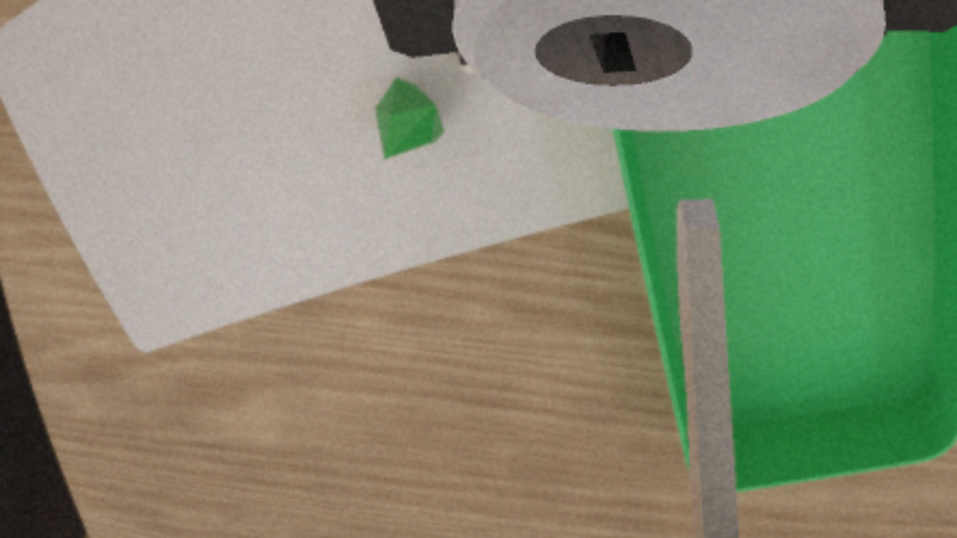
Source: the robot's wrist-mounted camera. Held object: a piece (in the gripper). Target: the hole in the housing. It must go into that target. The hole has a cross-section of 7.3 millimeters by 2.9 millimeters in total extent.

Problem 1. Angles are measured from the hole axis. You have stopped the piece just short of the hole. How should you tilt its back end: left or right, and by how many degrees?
Left, 2.0°
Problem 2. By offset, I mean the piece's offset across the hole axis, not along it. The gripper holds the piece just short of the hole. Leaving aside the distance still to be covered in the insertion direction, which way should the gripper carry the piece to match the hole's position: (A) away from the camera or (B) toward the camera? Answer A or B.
B
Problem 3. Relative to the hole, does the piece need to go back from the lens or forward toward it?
Forward toward the lens, 1.7 mm.
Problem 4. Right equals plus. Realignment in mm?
-6.5 mm
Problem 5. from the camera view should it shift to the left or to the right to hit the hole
to the left
